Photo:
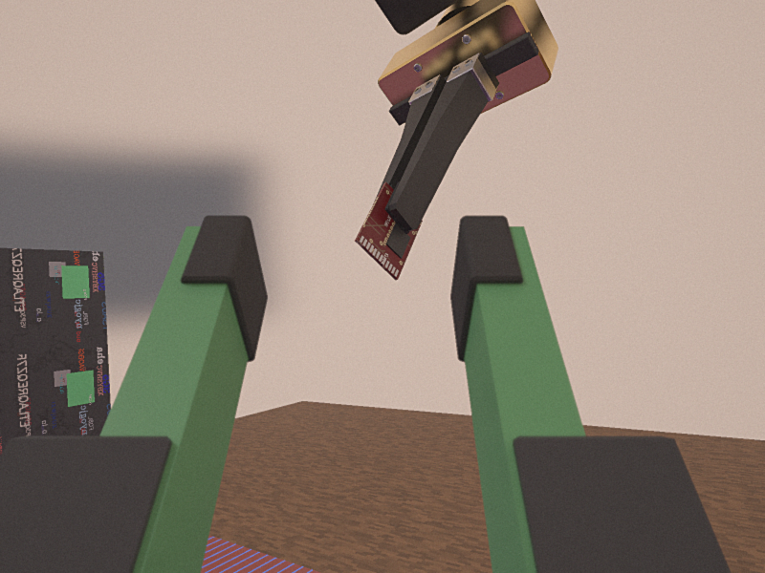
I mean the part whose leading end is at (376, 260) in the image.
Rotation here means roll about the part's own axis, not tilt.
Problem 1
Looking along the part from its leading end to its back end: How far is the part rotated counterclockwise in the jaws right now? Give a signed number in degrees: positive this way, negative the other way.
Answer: 6
